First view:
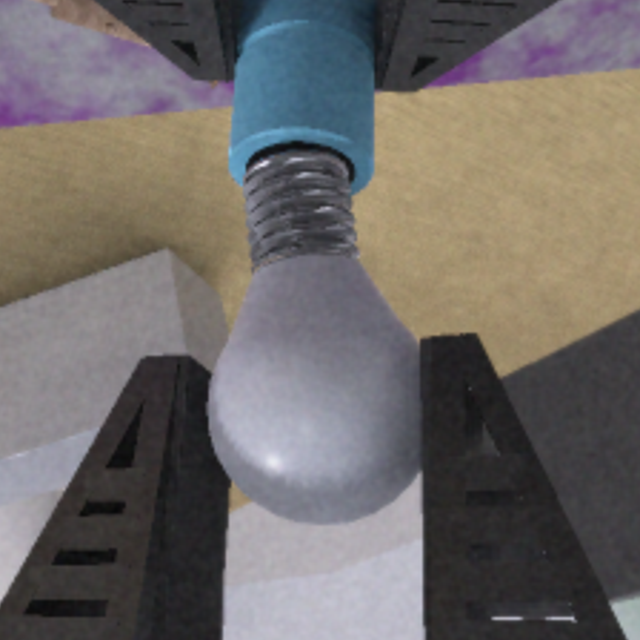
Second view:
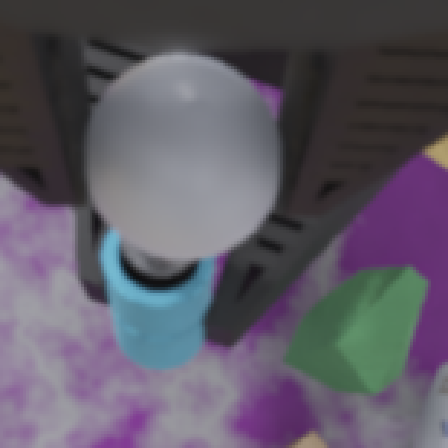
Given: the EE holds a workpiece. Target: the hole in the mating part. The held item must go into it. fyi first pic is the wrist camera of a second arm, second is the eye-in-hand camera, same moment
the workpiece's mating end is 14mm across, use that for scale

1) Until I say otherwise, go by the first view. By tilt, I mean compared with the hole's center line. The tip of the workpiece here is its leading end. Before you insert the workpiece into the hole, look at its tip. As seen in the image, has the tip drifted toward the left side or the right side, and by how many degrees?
The left side, 9 degrees
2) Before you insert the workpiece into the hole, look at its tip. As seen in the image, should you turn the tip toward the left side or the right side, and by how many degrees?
The right side, 9 degrees
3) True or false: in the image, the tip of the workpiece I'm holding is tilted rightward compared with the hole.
False
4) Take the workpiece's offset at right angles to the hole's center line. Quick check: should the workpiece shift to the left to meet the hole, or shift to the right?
It should shift to the right.
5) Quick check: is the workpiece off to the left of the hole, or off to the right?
It's off to the left.
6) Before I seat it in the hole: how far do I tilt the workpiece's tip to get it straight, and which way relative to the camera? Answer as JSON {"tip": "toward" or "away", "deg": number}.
{"tip": "away", "deg": 4}
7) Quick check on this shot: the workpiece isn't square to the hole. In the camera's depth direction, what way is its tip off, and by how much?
Toward the camera, 4°
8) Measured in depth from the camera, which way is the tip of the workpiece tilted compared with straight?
Toward the camera
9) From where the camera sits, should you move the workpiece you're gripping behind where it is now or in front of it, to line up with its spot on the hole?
Behind
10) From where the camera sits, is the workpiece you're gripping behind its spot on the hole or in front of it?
In front
